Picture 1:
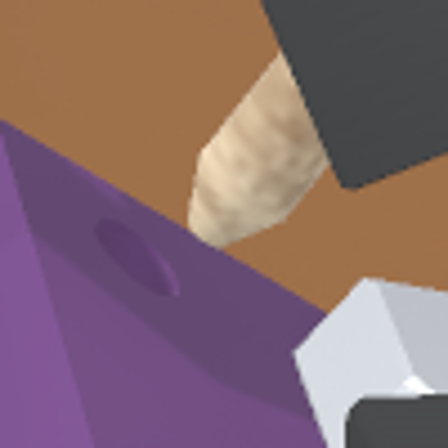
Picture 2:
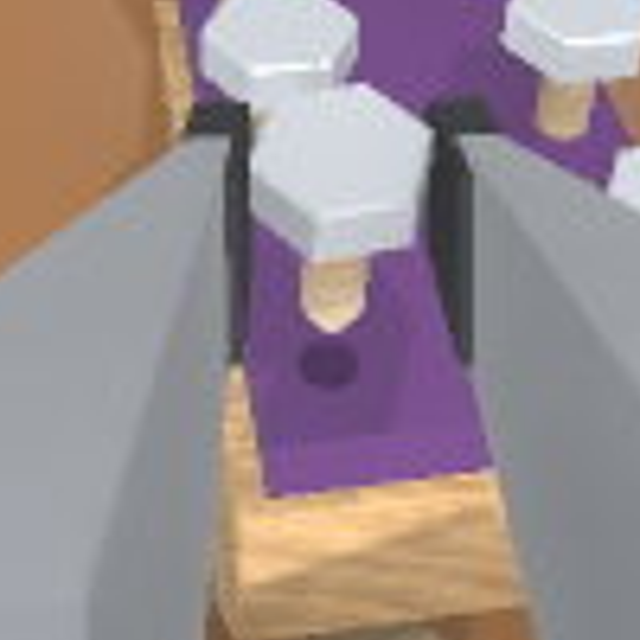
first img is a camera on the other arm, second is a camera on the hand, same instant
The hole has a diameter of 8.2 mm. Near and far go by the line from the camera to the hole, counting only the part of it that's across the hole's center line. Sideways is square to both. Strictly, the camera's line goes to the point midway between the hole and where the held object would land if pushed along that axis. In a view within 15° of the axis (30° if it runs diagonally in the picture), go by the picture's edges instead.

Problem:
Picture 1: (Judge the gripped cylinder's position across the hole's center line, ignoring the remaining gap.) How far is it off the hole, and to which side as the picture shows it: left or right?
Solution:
3 mm to the right
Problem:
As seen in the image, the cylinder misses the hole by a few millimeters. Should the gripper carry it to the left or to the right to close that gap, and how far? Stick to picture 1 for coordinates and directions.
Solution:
To the left, 3 mm
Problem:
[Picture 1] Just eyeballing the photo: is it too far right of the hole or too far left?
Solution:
It's too far right.
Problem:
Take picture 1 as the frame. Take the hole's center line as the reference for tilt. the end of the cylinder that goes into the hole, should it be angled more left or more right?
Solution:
left
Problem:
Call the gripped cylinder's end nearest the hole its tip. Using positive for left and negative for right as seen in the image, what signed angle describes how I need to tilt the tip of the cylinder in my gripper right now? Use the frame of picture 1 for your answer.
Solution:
3.7°
